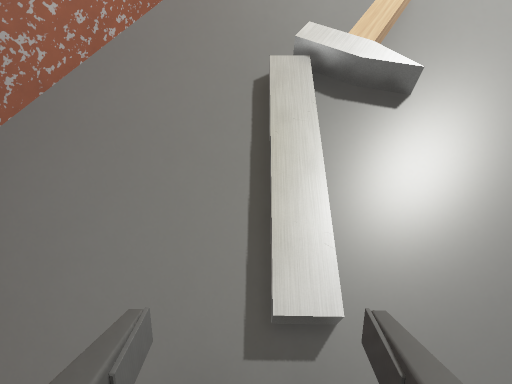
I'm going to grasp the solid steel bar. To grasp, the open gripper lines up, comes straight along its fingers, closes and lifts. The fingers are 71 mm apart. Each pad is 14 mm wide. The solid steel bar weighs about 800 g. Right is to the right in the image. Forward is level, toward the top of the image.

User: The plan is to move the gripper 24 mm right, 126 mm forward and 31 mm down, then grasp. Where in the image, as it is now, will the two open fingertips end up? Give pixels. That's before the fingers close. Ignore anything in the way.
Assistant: (238, 125) and (349, 125)

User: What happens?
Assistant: It's held firmly, and lifts cleanly.
